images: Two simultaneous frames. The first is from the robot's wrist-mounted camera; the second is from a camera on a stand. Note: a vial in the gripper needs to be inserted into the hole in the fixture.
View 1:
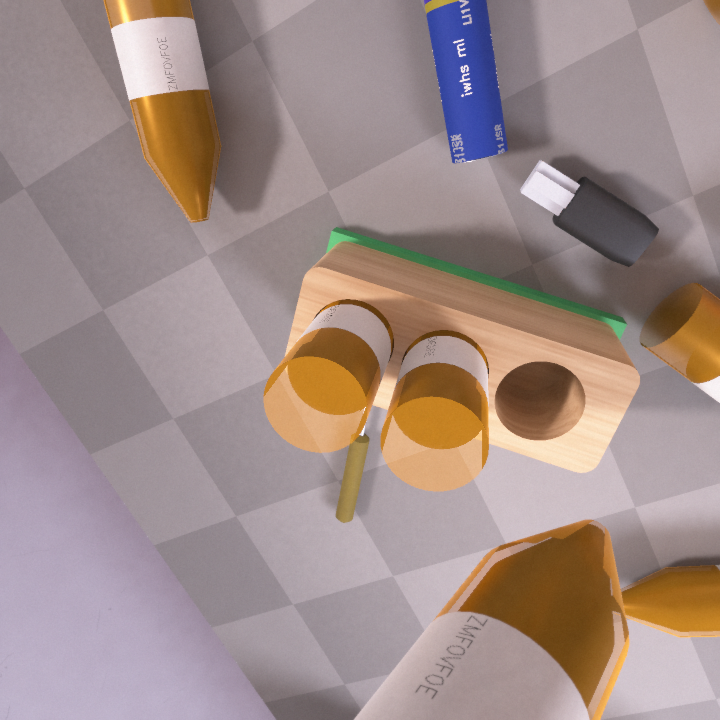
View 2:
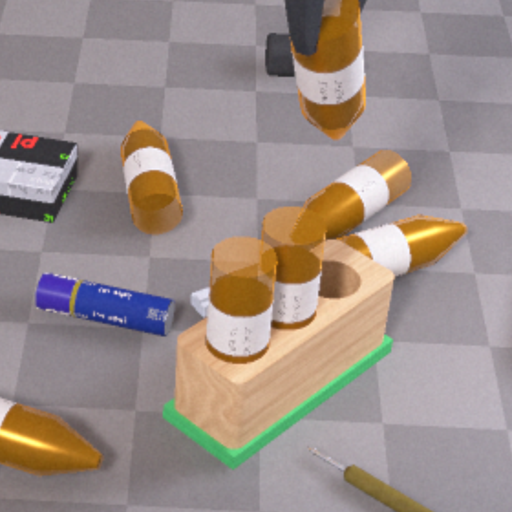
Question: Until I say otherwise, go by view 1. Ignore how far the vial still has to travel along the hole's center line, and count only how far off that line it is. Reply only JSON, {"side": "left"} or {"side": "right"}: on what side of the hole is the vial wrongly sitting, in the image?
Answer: {"side": "right"}

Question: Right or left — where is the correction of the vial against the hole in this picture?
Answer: Left

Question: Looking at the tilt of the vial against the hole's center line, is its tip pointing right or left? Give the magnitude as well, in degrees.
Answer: Right, 26°

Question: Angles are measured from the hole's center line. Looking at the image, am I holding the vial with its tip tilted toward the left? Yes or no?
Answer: No

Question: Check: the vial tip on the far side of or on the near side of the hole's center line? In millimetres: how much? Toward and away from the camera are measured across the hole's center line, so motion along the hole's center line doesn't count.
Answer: Near side, 6.0 mm

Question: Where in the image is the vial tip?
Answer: (593, 534)

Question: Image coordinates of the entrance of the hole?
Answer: (539, 402)

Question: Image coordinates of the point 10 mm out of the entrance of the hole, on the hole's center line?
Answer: (542, 416)

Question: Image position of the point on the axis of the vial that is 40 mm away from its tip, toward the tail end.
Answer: (506, 679)

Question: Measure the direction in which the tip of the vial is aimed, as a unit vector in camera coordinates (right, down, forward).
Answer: [0.60, -0.34, 0.73]

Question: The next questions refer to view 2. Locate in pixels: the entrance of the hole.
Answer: (330, 279)

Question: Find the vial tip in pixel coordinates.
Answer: (336, 133)

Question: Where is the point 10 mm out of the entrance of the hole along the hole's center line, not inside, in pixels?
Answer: (333, 261)

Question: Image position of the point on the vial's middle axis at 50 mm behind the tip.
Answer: (328, 64)

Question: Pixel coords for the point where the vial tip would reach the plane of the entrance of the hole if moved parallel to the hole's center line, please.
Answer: (319, 269)

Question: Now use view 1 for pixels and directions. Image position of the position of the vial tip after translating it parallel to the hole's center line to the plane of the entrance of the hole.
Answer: (554, 381)
